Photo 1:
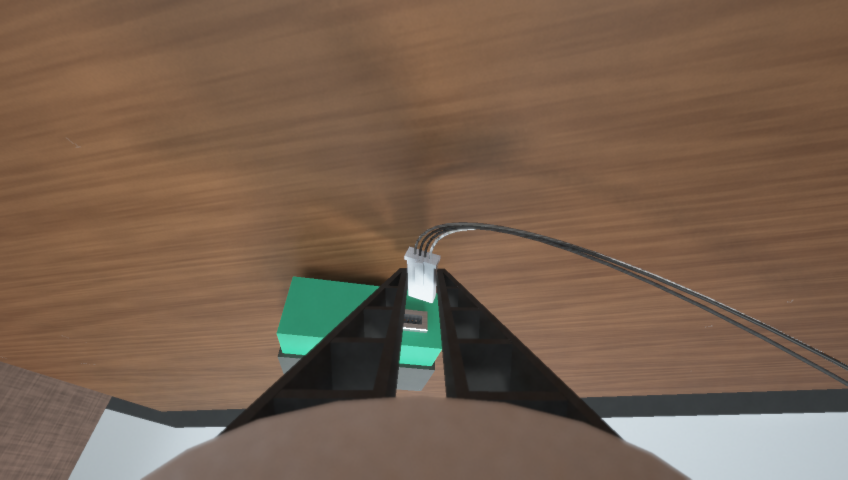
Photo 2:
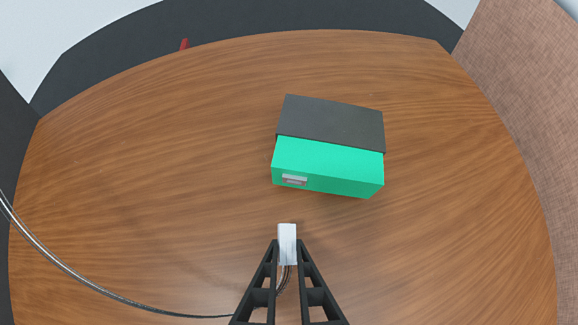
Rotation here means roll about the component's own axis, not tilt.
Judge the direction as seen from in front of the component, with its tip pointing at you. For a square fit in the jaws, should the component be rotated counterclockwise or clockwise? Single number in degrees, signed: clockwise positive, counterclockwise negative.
21
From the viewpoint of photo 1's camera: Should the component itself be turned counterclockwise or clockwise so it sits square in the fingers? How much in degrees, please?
21 degrees counterclockwise
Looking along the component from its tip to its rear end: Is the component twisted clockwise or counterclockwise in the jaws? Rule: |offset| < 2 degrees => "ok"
counterclockwise
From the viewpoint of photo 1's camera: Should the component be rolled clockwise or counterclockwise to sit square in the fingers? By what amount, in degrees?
21 degrees counterclockwise
